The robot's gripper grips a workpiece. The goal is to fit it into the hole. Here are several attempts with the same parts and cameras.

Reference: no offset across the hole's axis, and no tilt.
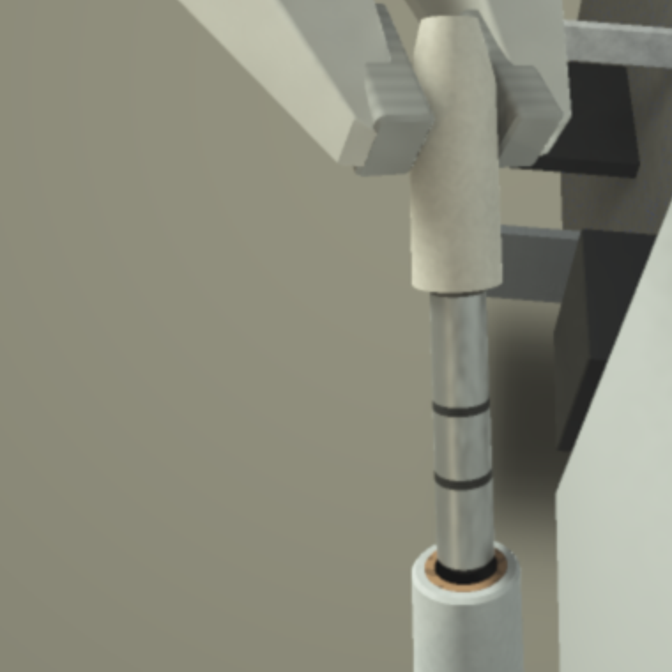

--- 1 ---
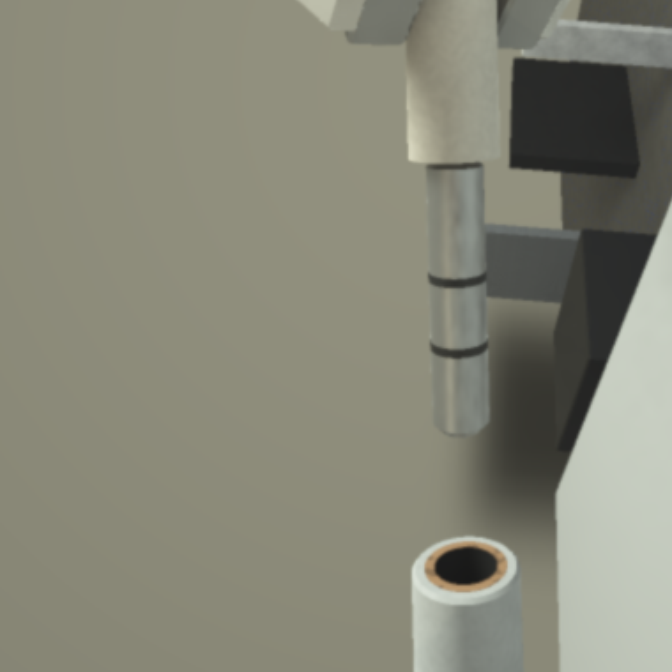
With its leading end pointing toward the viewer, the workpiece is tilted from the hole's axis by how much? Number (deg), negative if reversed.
-5
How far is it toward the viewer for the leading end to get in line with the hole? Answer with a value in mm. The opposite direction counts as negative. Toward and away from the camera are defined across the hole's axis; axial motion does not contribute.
0
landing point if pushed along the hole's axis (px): (465, 564)

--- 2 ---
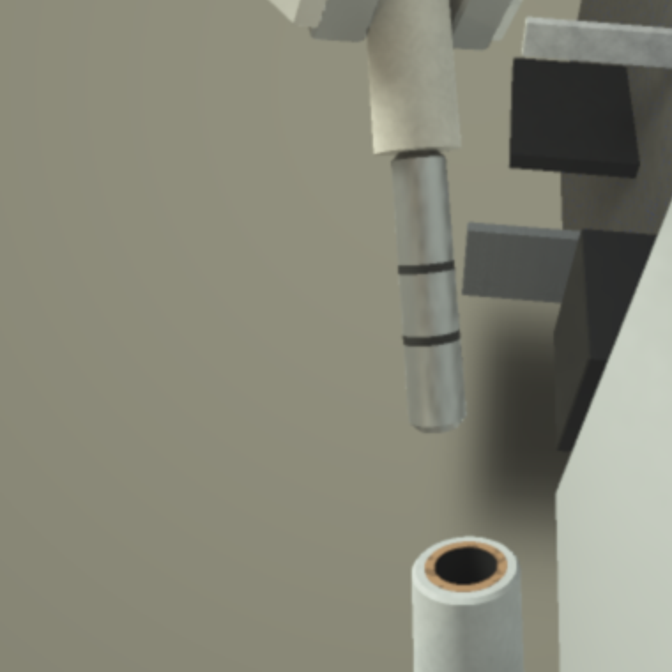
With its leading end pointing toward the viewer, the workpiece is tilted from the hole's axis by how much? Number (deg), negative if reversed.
+6
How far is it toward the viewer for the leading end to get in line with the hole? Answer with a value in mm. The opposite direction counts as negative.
-1
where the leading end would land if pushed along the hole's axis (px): (442, 573)

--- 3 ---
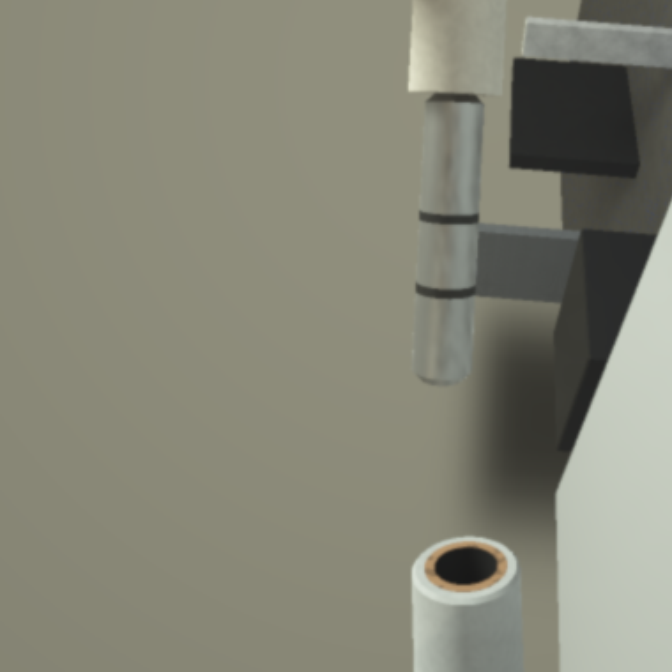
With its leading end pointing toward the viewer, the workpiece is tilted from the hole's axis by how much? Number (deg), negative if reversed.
-1
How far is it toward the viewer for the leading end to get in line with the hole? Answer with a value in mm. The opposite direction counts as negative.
-4
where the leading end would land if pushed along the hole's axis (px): (447, 590)

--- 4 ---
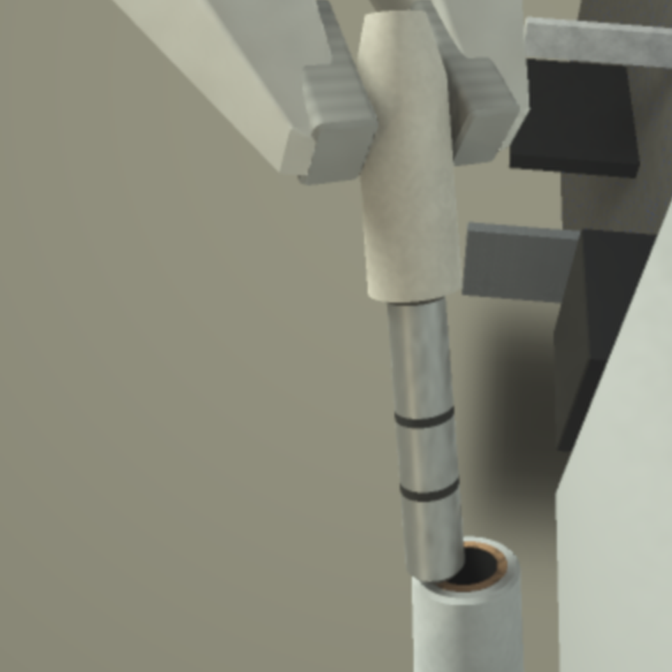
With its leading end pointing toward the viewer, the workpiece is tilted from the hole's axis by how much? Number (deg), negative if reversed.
-3
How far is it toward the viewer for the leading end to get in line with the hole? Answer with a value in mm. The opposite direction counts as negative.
-2
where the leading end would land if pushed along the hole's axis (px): (436, 576)
